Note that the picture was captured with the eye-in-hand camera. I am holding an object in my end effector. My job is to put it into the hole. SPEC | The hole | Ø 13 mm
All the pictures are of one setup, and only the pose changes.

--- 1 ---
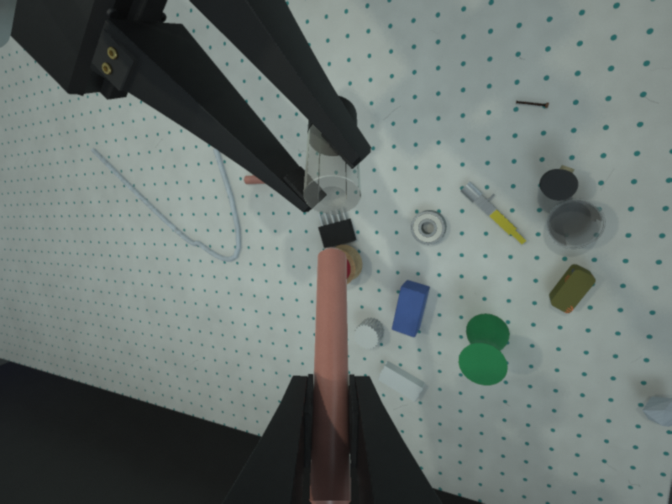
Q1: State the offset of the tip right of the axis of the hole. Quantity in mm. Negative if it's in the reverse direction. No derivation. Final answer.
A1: 0.0
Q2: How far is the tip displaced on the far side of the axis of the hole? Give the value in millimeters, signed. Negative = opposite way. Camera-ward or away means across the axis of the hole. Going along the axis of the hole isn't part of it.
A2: 0.0
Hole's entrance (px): [332, 196]

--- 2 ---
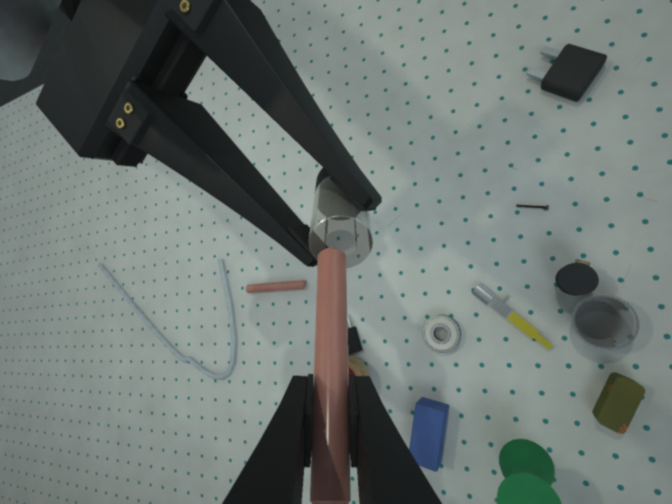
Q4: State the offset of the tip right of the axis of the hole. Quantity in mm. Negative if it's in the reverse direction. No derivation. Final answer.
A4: -3.4
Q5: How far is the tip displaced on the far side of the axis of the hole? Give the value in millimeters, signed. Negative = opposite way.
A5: 3.2
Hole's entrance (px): [340, 243]

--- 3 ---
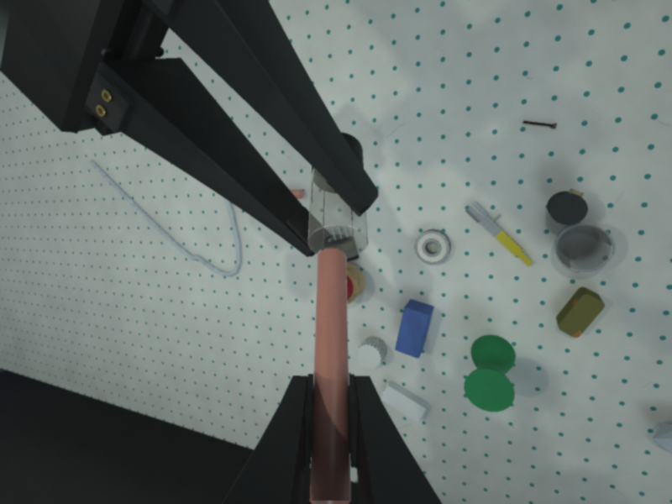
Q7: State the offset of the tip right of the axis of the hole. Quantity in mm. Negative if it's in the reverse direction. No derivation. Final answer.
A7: -2.5
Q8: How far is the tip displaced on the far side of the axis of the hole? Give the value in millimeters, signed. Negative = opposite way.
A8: -5.2
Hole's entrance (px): [337, 243]

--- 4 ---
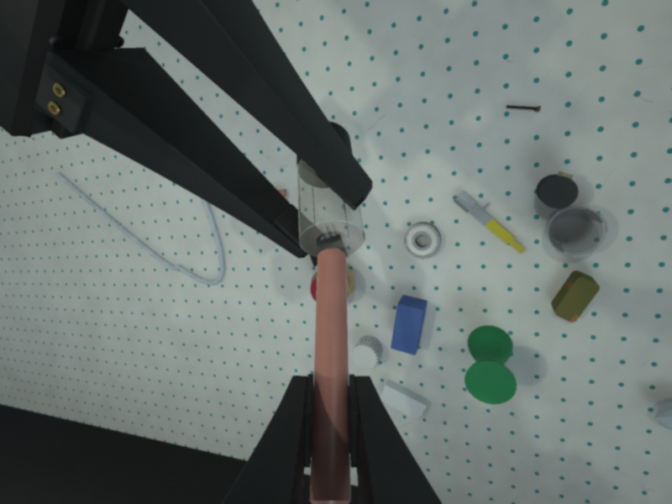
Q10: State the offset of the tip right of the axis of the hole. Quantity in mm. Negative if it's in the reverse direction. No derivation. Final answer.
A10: -0.6
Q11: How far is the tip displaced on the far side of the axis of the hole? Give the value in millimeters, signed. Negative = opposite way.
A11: 6.5
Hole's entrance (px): [332, 241]

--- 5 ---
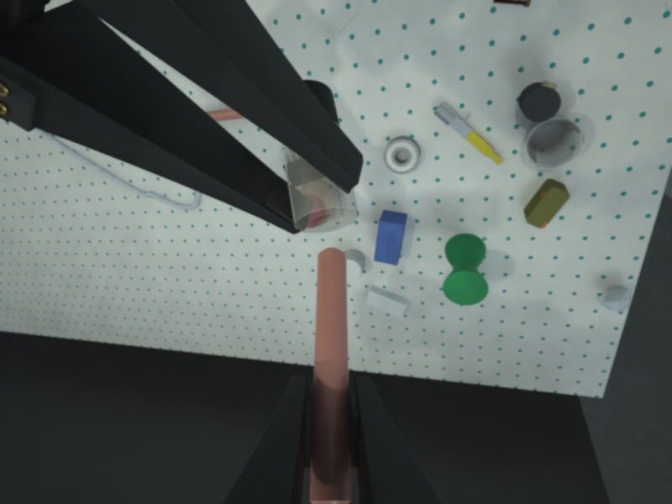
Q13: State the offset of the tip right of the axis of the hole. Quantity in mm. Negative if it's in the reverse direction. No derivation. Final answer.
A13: -0.4
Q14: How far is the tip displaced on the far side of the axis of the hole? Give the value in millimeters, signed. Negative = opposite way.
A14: 6.2
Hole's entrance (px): [327, 221]

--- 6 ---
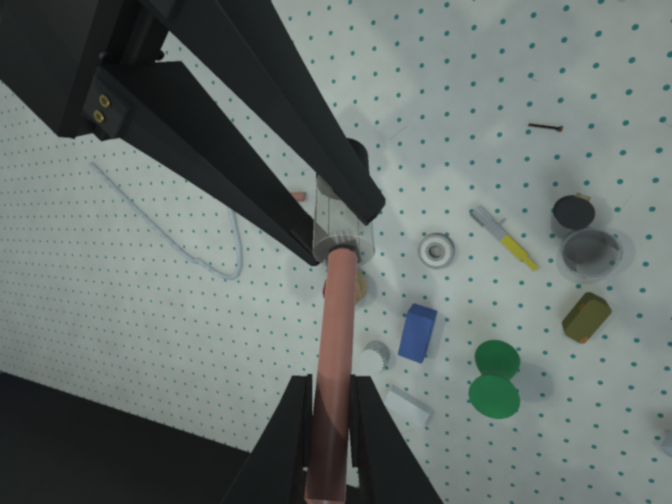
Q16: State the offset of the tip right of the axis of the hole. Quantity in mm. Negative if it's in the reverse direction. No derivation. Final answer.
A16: -0.2
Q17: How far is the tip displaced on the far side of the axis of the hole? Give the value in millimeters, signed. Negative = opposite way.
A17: -3.2
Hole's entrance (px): [343, 253]

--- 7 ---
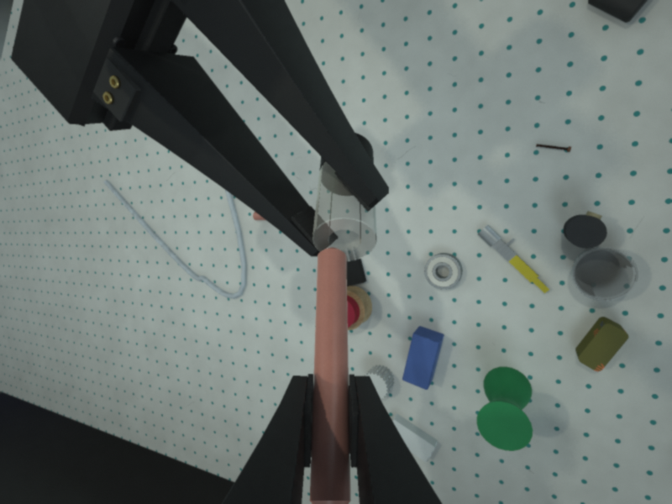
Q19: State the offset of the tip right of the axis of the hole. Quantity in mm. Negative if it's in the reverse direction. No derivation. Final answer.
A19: -4.8
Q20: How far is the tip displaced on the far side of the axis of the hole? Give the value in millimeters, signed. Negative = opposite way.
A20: 3.9
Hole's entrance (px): [344, 240]
